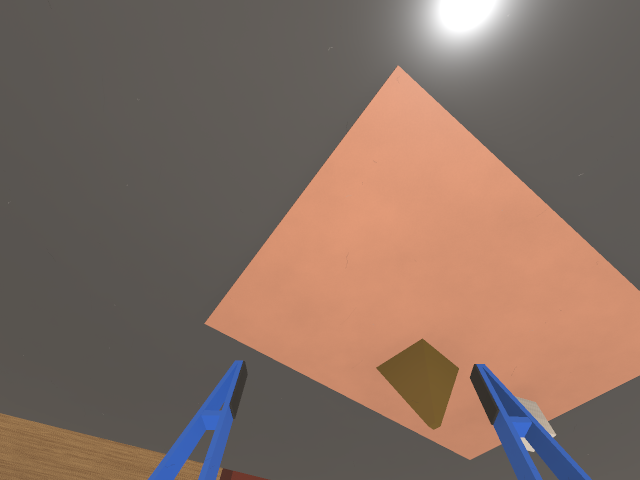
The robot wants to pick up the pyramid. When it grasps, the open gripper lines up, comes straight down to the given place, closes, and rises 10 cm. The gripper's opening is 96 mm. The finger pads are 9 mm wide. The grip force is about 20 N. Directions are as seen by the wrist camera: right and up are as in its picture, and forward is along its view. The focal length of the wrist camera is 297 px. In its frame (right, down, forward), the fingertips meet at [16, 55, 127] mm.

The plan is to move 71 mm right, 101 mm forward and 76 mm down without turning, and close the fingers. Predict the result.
It slips out of the fingers as they lift.

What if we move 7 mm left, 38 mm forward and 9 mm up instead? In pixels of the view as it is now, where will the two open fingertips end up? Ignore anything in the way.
[251, 322] and [424, 324]
